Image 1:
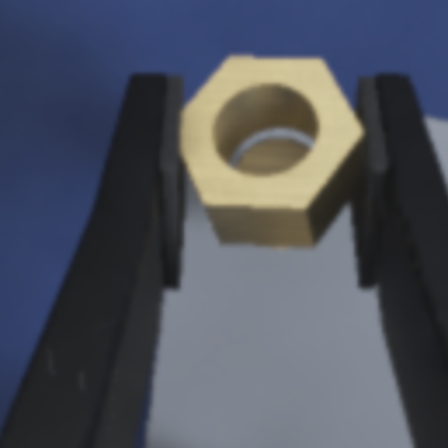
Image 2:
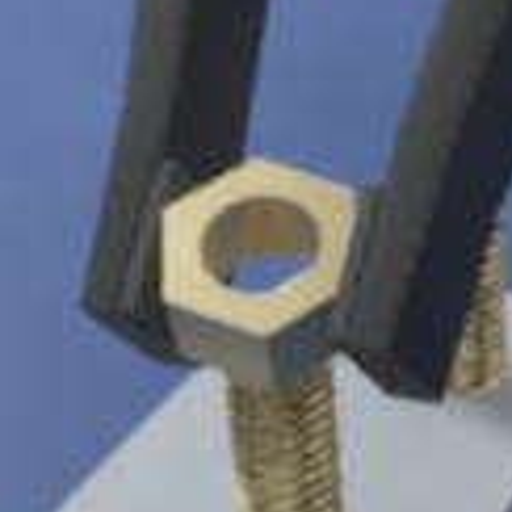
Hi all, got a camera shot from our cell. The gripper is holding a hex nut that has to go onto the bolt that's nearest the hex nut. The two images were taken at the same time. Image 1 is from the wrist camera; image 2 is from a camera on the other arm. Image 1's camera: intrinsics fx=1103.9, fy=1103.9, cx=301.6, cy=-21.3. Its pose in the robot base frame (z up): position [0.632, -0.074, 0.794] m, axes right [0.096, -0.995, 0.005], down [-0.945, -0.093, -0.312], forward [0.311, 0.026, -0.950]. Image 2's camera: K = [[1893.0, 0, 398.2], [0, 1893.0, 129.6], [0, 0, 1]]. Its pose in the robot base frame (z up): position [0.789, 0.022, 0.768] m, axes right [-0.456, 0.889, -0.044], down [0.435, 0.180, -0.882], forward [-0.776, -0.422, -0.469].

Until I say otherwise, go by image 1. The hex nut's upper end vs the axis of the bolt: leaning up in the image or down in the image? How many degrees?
up, 21°

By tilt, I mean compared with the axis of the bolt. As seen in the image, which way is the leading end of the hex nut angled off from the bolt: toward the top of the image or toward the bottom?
bottom

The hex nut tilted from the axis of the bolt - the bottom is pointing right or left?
right
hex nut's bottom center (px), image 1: (276, 173)
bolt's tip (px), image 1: (277, 181)
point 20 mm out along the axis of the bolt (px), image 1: (274, 156)
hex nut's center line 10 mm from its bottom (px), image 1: (265, 129)
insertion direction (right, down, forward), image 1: [0.00, 0.31, 0.95]
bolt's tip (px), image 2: (277, 355)
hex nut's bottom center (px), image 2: (272, 302)
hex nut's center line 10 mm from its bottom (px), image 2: (260, 244)
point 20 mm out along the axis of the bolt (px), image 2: (262, 190)
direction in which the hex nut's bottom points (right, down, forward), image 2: [0.07, 0.64, 0.76]
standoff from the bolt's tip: 6.6 mm
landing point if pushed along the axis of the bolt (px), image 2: (276, 355)
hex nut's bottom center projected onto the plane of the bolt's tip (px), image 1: (277, 180)
